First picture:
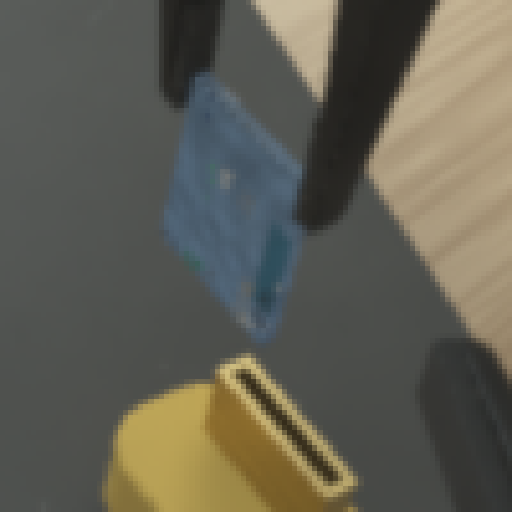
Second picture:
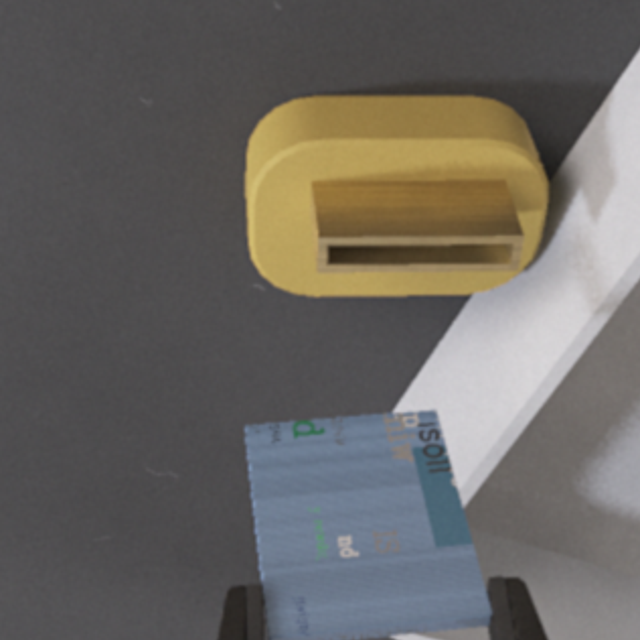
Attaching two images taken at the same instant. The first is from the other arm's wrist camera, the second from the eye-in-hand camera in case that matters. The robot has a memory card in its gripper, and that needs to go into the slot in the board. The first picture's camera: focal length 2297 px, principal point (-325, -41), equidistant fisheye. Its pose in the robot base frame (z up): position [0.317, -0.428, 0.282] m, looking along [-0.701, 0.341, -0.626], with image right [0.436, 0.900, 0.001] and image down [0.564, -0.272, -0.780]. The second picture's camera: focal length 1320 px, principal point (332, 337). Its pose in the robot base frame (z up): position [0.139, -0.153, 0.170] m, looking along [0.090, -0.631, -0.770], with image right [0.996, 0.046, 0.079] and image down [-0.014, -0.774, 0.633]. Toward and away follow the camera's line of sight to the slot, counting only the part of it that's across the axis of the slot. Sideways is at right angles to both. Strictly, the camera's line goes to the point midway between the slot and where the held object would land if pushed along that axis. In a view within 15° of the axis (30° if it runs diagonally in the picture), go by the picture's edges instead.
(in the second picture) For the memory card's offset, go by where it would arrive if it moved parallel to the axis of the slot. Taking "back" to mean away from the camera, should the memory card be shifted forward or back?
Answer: forward
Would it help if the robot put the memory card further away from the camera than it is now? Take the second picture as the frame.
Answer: No
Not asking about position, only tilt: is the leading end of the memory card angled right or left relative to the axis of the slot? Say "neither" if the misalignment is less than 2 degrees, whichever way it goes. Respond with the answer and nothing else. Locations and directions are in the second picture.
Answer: Left
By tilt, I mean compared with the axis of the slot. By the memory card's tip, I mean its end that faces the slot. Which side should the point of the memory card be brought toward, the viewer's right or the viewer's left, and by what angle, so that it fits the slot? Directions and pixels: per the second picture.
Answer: The viewer's right, 3°
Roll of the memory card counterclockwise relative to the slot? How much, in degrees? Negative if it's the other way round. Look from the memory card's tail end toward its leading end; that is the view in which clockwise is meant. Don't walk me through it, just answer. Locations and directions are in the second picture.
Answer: 2
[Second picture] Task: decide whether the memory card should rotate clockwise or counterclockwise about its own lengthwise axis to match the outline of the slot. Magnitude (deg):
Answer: Clockwise, 2 degrees
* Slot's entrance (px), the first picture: (286, 425)
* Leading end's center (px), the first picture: (215, 287)
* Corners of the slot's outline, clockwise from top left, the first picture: (229, 372), (246, 364), (346, 480), (328, 488)
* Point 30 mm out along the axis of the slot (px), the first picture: (327, 285)
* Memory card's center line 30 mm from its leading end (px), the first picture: (254, 139)
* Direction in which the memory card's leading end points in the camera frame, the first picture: [0.00, 0.74, 0.67]
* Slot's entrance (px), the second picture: (420, 254)
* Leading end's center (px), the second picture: (341, 422)
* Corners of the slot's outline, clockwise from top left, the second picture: (327, 245), (513, 243), (510, 263), (326, 265)
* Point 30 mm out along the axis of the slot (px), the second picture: (453, 404)
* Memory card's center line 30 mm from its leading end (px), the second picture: (378, 617)
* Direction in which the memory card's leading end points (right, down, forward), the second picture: [-0.13, -0.65, 0.75]
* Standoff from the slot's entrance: 22.8 mm
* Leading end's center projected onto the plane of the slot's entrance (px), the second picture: (327, 309)
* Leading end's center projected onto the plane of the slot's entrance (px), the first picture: (189, 392)
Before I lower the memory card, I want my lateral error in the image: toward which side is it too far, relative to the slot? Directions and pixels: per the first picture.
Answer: The left.
